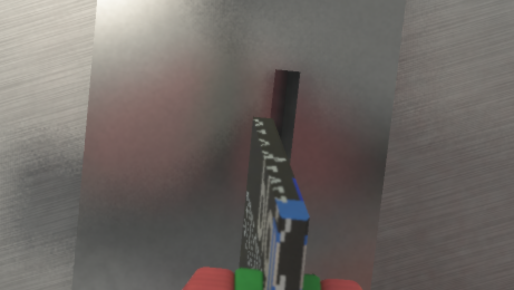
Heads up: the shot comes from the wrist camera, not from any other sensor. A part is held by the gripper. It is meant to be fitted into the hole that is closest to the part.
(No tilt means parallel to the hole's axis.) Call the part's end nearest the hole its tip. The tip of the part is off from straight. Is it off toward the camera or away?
away

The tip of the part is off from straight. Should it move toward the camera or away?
toward

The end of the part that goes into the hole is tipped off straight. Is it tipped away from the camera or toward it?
away

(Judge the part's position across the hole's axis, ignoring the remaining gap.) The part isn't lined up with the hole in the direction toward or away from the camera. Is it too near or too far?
Too near

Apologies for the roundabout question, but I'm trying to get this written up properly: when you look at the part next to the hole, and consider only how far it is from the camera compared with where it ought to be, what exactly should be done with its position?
Move it farther from the camera

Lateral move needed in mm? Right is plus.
4.7 mm

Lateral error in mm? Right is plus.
-4.7 mm

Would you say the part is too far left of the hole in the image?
Yes
